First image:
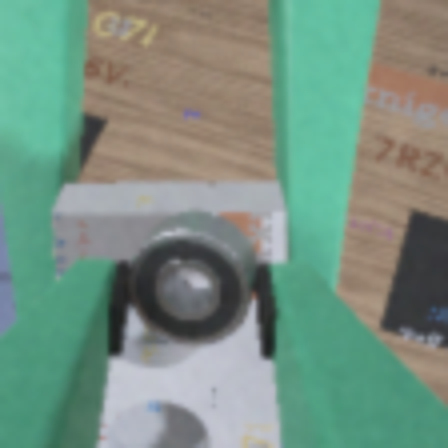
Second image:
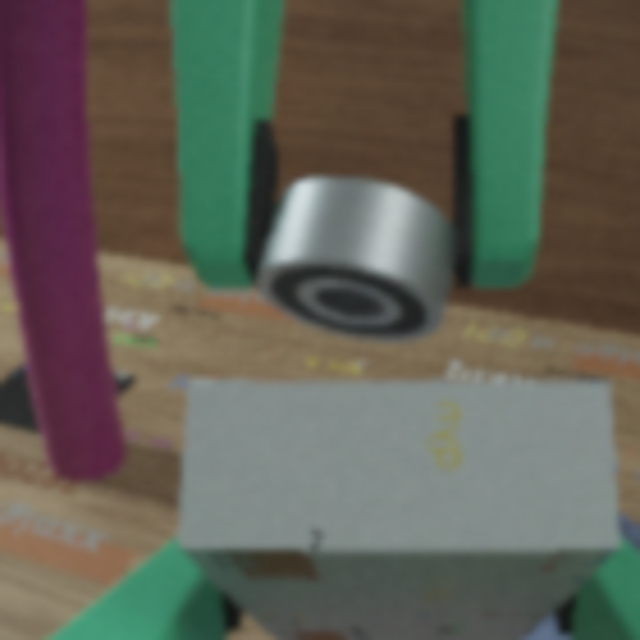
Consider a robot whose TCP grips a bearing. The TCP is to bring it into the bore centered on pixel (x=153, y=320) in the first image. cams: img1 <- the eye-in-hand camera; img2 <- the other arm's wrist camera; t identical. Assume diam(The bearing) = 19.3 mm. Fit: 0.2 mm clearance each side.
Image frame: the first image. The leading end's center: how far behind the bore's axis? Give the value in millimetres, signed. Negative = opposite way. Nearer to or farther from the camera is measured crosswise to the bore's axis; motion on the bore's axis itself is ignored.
-15.3

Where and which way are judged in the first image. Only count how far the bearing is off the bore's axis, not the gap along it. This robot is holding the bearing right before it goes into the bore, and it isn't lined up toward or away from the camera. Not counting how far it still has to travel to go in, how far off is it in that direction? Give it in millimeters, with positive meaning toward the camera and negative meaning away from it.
+15.3 mm

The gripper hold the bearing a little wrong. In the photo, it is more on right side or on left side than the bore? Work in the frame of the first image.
Right side

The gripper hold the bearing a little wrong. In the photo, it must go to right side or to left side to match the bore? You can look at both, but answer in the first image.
Left side

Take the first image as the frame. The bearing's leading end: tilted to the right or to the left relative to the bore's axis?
right

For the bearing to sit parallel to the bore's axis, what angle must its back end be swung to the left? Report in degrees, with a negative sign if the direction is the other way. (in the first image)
-11

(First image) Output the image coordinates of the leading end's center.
(199, 267)

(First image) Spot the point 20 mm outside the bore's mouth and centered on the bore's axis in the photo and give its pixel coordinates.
(147, 378)

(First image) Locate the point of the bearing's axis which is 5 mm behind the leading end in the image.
(193, 280)

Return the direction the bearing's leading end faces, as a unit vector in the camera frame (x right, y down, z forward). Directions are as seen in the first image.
[0.18, -0.25, 0.95]

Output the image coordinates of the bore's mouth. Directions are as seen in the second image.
(427, 442)

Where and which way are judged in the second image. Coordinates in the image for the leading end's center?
(349, 303)

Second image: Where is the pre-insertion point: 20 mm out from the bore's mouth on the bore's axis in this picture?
(426, 278)

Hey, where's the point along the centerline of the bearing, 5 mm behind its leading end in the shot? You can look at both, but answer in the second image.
(359, 259)

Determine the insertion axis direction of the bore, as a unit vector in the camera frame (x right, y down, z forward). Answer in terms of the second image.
[0.00, 0.94, -0.35]

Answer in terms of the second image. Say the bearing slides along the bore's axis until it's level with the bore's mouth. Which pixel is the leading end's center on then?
(346, 399)

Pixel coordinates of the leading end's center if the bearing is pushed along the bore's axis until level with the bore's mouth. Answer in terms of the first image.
(199, 242)
